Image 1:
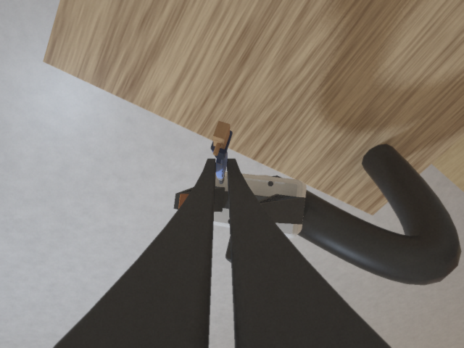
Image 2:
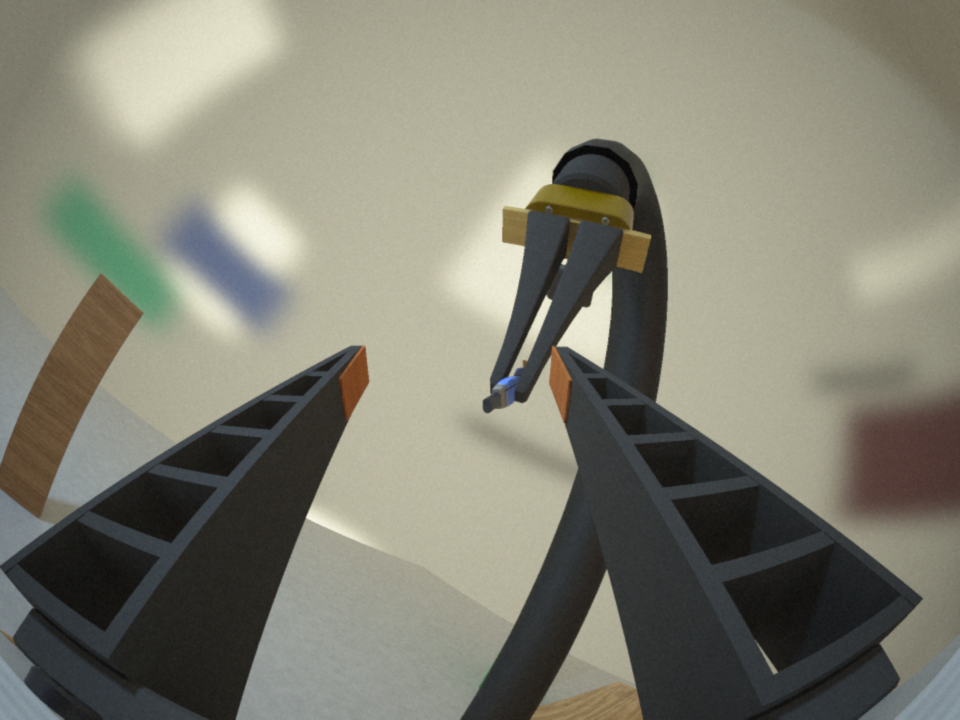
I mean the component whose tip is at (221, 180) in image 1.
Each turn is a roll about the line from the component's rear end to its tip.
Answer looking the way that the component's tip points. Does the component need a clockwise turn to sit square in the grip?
No
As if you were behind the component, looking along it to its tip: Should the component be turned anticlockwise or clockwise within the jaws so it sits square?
Anticlockwise
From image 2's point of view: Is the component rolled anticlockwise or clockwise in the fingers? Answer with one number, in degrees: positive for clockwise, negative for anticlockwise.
-18
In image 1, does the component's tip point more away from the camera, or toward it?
Away
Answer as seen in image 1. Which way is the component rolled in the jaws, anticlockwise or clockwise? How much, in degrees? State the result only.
18° clockwise
